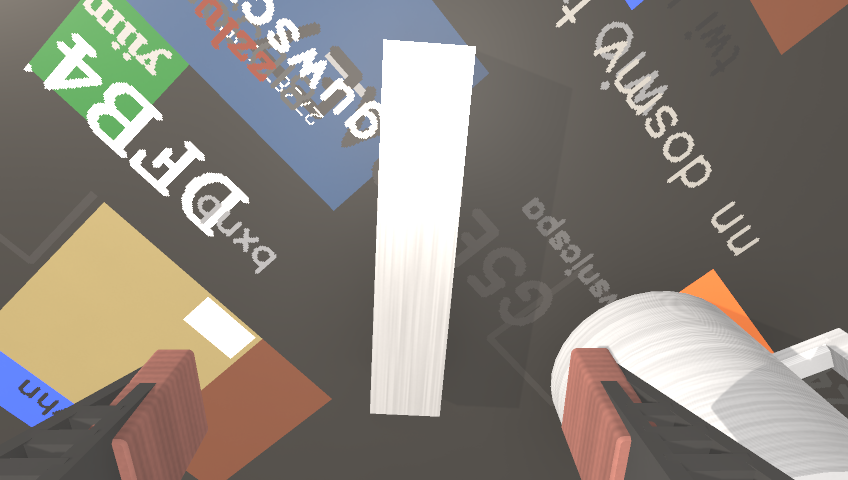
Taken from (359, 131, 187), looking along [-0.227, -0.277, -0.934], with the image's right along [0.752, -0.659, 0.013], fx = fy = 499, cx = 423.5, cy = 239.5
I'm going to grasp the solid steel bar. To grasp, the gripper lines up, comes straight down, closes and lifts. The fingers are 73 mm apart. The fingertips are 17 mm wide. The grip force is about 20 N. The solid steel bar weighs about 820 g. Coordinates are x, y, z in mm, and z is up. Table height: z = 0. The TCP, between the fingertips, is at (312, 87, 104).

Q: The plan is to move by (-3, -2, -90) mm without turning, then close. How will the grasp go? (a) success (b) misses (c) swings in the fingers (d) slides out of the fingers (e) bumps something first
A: a

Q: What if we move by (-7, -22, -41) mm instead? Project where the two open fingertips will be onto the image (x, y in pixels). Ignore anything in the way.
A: (304, 359) and (552, 359)

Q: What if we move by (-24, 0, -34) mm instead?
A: (195, 359) and (460, 358)

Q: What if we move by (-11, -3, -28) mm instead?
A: (228, 352) and (509, 351)

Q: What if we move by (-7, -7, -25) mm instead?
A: (243, 360) and (529, 359)

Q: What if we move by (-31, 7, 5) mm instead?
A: (61, 470) and (426, 468)

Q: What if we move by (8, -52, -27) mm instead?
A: (407, 427) and (670, 426)

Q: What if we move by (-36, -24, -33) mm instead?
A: (231, 438) and (481, 437)
